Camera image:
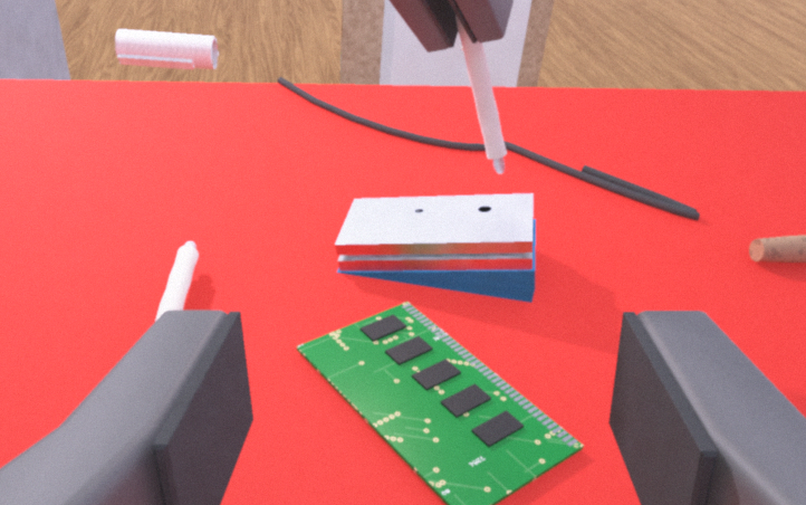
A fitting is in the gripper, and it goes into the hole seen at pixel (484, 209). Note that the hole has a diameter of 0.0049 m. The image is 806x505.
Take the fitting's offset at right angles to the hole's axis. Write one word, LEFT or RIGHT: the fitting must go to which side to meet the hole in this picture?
LEFT
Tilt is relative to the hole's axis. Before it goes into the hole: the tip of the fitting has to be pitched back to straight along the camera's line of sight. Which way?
Away from the lens
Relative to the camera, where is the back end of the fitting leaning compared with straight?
Away from the camera
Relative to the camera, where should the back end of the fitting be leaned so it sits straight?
Toward the camera
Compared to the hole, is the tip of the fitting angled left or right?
Right.
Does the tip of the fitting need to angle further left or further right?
Further left
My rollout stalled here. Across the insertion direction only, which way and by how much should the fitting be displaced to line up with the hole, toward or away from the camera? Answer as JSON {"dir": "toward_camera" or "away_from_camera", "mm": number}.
{"dir": "toward_camera", "mm": 7.7}
